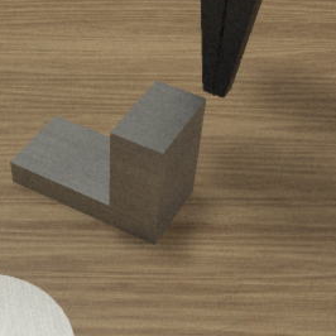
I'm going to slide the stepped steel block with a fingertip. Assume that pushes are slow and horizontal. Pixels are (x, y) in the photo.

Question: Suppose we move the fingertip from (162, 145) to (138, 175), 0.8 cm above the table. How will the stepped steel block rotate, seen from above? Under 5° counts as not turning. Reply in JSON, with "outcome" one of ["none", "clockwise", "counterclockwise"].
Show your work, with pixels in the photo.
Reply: In the photo, it goes mostly down.
The center of mass is at (128, 165). Projected to the push's height, it's at (127, 186).
The push's line passes through the center of mass.
Pushing down, through the center of mass, slides it with almost no turn.
Answer: {"outcome": "none"}
